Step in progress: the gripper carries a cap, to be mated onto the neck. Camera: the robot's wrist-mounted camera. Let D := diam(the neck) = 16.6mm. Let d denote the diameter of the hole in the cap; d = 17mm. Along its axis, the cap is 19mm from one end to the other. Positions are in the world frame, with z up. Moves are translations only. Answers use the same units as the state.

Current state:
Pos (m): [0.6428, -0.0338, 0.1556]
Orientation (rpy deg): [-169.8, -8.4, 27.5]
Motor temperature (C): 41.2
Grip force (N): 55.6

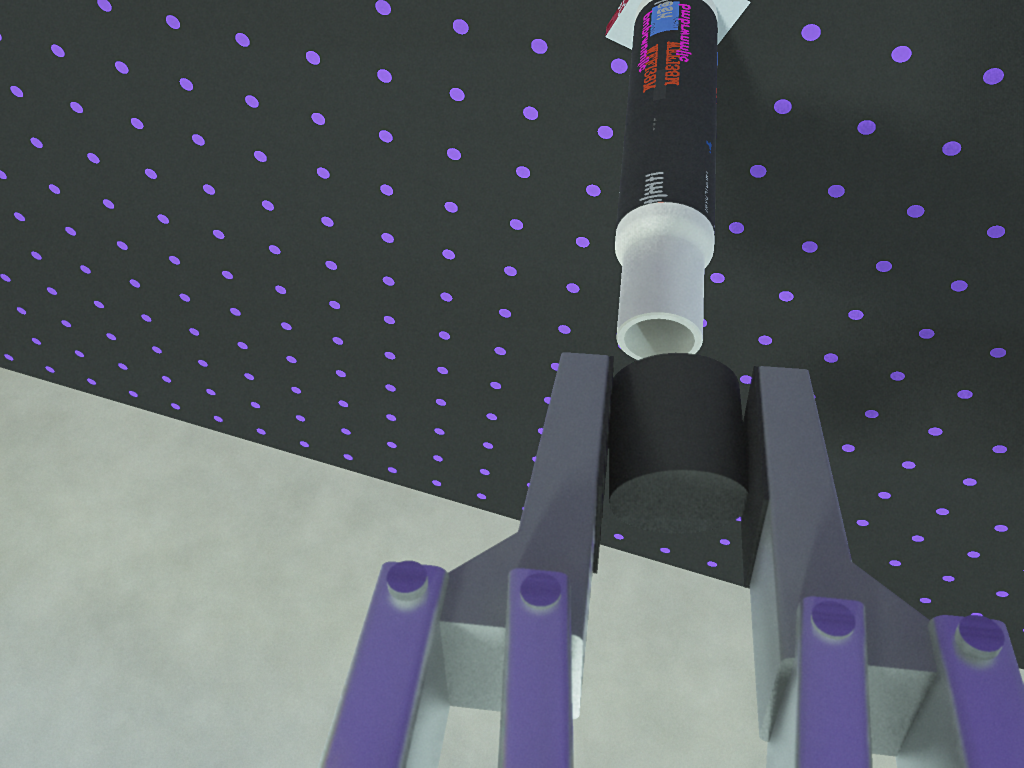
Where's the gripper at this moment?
[0.6428, -0.0338, 0.1556]

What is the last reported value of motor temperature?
41.2 C

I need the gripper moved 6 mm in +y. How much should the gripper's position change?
[0.0000, 0.0060, 0.0000]
